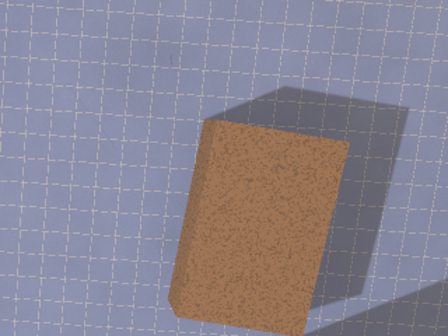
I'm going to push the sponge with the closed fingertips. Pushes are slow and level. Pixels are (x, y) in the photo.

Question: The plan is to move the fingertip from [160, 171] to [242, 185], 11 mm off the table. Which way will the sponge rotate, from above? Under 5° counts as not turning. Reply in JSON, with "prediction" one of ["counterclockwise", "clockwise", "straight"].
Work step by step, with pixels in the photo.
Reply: In the photo, it goes mostly right.
The center of mass is at [252, 226].
The push's line passes above the center of mass.
Pushing right, above the center of mass, turns it clockwise.
Answer: {"prediction": "clockwise"}
